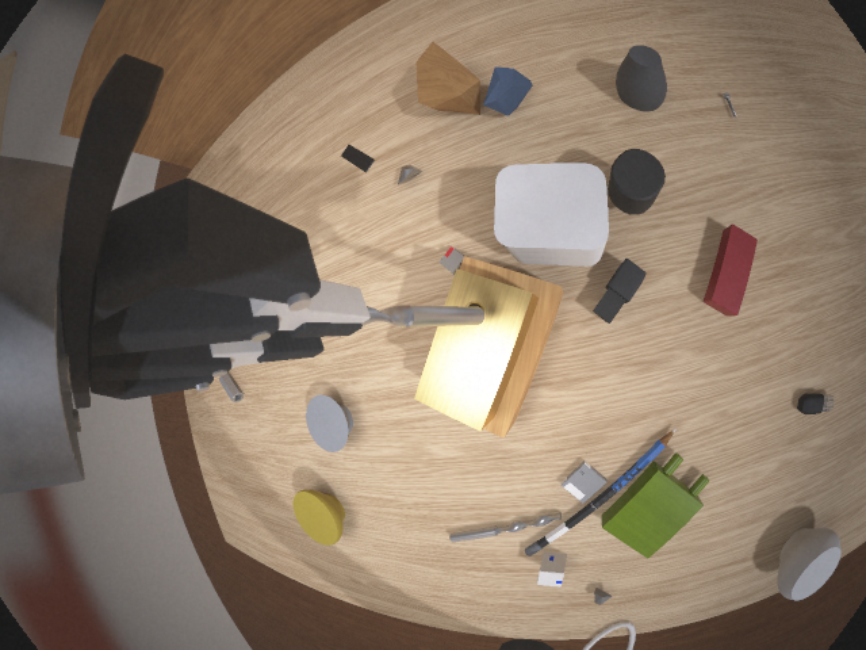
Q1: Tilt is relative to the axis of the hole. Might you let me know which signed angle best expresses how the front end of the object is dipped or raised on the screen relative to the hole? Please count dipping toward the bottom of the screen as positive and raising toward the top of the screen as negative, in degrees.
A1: -4°
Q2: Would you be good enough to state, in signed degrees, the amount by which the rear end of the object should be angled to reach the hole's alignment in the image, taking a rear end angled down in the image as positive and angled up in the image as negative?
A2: -4°
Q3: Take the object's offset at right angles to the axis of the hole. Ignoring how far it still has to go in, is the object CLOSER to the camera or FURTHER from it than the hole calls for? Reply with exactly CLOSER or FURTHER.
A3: CLOSER
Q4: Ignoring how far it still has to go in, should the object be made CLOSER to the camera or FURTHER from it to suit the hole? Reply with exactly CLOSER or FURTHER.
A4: FURTHER
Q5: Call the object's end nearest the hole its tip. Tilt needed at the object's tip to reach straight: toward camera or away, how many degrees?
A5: Away, 22°
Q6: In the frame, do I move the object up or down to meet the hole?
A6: up
